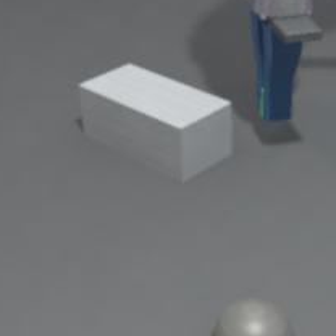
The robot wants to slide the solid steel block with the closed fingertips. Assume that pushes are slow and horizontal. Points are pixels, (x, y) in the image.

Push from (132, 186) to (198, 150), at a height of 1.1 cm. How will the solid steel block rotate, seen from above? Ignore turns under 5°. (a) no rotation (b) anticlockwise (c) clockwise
b
